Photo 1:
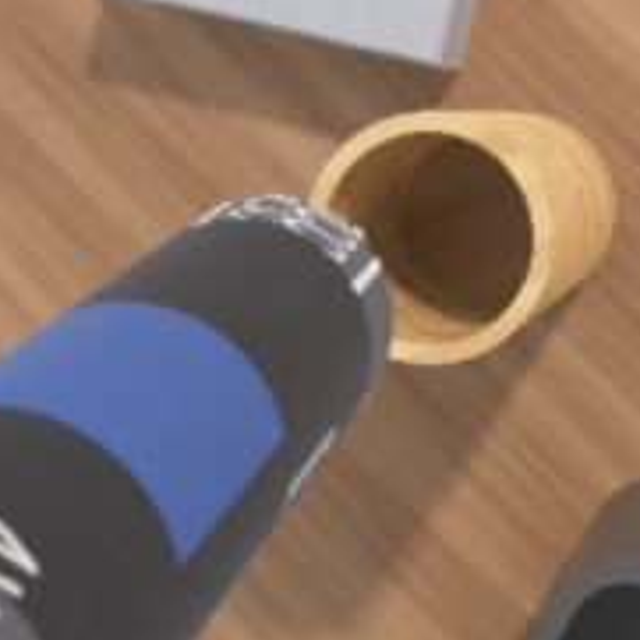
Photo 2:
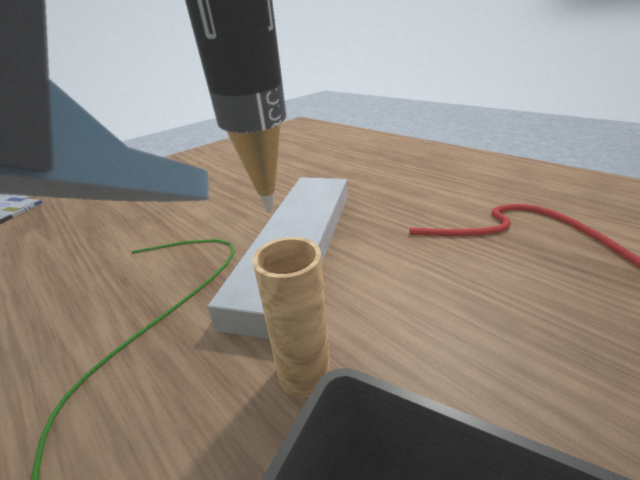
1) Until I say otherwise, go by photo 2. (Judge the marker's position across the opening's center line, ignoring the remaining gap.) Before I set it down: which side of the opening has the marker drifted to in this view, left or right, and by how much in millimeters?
Left, 3 millimeters
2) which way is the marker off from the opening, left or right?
left
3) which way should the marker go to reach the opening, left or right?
right
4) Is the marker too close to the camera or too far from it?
Too far
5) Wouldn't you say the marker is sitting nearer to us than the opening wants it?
No
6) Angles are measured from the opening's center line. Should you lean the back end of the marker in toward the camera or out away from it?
away
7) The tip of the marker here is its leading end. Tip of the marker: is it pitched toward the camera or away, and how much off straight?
Away, 8°
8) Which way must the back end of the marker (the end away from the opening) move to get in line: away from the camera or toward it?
Away from the camera
